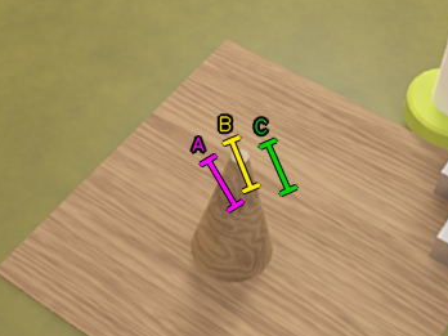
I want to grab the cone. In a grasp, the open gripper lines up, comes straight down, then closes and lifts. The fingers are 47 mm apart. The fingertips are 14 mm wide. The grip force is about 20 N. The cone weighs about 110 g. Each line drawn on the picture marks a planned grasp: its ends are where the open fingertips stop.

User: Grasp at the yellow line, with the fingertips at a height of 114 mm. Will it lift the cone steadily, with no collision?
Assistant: Yes
